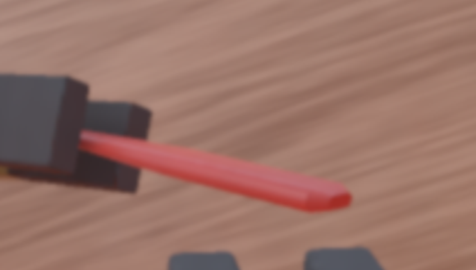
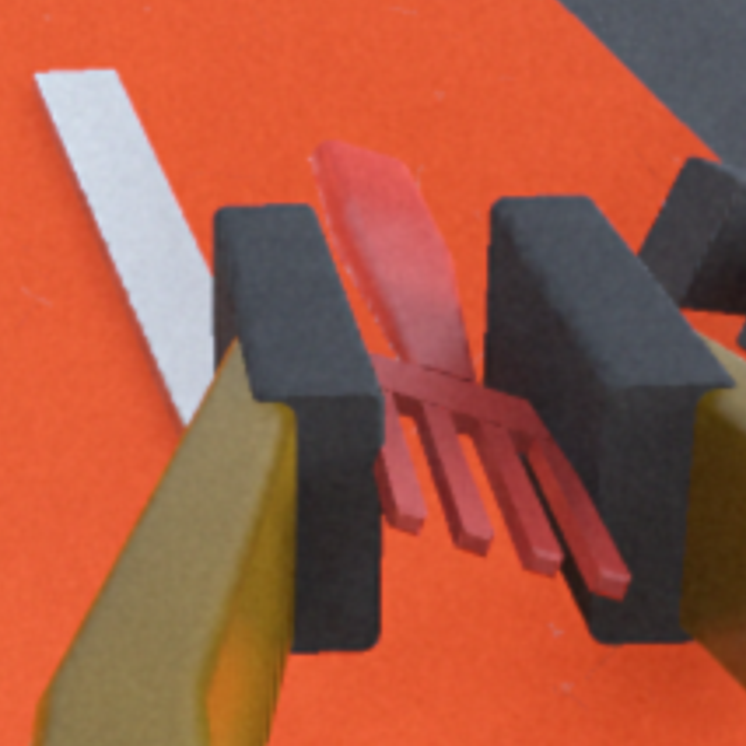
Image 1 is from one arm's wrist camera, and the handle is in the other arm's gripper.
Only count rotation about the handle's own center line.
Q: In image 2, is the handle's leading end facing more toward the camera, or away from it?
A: away

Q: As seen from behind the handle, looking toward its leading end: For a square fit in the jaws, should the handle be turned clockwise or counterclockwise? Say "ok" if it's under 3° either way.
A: counterclockwise

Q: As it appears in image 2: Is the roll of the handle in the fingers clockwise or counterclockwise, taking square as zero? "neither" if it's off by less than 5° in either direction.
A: clockwise

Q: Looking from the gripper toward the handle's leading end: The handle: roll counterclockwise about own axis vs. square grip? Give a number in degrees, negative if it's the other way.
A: -19

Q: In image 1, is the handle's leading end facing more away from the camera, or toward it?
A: toward
